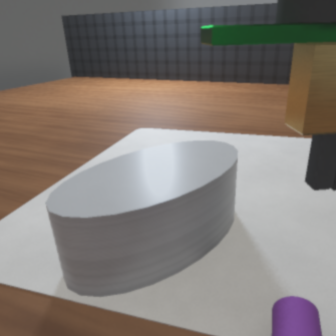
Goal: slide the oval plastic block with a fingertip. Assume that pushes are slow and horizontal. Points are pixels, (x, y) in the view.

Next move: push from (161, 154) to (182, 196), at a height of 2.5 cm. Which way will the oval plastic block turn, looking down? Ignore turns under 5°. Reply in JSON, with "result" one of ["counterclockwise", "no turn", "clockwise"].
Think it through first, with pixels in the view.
In the view, it goes mostly down.
The center of mass is at (158, 203). Projected to the push's height, it's at (158, 196).
The push's line passes right of the center of mass.
Pushing down, right of the center of mass, turns it clockwise.
Answer: {"result": "clockwise"}
